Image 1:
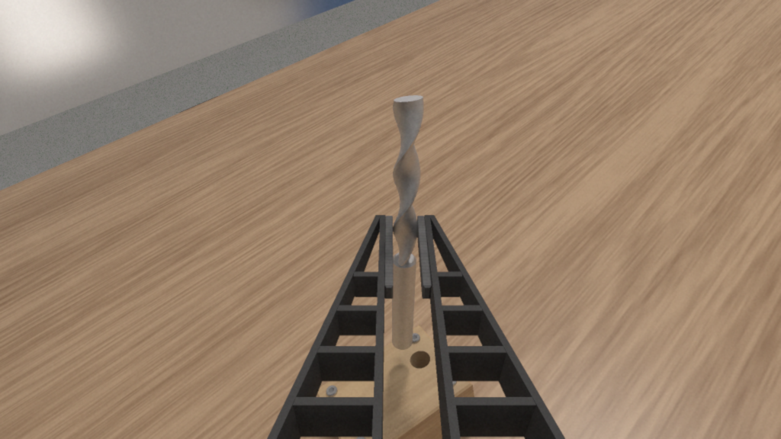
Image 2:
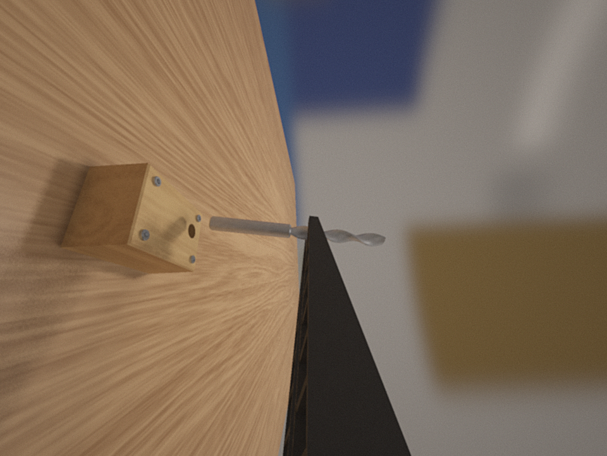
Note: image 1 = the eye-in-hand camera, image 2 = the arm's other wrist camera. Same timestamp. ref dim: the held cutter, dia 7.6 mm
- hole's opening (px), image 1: (420, 359)
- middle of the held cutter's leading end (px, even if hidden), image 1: (402, 342)
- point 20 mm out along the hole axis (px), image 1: (411, 326)
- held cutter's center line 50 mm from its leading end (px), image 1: (404, 239)
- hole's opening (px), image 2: (191, 231)
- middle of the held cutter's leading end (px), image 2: (210, 222)
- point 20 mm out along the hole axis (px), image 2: (228, 229)
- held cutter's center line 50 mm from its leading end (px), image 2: (304, 232)
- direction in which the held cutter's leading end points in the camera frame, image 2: [-0.99, -0.11, -0.08]
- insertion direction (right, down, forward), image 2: [-1.00, 0.05, 0.03]
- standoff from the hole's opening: 12 mm
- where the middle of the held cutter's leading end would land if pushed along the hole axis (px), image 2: (188, 224)
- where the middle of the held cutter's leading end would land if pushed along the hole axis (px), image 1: (407, 361)
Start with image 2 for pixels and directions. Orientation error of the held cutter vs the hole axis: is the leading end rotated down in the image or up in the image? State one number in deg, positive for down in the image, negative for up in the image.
-9.1
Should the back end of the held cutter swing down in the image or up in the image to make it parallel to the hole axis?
up
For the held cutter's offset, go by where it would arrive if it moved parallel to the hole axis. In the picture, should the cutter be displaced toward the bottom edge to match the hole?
Yes
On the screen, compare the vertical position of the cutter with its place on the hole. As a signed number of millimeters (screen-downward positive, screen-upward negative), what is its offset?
-4 mm
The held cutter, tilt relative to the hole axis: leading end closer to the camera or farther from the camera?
closer
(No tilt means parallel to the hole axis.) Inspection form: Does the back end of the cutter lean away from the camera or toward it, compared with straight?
The back end leans 6.3° away from the camera.
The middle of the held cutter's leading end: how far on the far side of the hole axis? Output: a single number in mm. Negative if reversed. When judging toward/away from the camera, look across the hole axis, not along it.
-3
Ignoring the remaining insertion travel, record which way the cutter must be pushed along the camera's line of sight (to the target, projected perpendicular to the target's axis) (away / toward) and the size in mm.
Away, 3 mm
